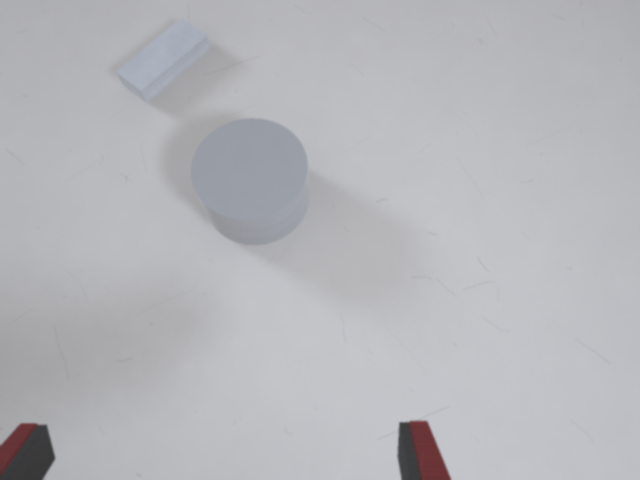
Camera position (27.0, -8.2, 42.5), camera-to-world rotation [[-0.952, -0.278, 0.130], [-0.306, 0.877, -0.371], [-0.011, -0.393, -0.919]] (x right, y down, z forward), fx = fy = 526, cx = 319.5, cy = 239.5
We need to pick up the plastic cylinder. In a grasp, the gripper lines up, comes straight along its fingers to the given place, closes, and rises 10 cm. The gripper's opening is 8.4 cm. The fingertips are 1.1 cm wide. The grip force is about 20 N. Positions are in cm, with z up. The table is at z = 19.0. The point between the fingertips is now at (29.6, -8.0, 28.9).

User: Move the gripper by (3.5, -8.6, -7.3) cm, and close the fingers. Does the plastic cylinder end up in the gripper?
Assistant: No.
